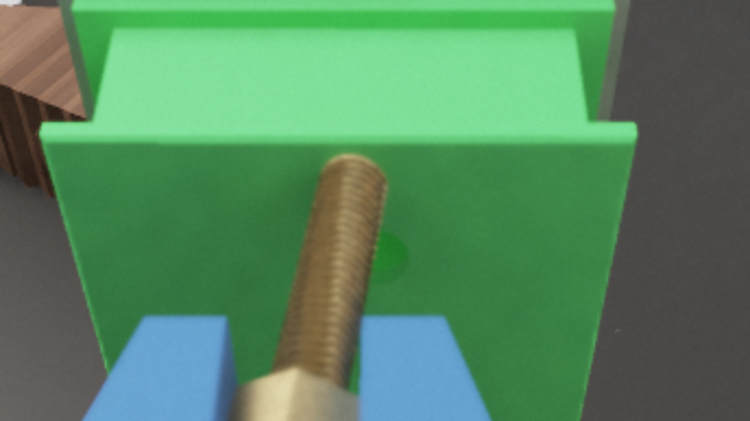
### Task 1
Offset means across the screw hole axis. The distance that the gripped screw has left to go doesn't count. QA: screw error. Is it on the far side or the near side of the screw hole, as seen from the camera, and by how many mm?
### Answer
Near side, 10 mm

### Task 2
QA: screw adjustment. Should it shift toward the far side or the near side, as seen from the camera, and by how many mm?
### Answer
Far side, 10 mm

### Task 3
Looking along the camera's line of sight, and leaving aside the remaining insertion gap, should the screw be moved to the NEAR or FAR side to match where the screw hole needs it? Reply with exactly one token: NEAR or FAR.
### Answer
FAR

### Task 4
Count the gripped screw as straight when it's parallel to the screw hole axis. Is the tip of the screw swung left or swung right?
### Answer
It's swung right.

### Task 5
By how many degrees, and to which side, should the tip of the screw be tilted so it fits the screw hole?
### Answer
7° to the left

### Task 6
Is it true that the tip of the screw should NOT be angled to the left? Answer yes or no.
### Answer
no

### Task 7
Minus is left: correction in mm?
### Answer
2 mm

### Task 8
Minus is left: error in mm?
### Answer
-2 mm
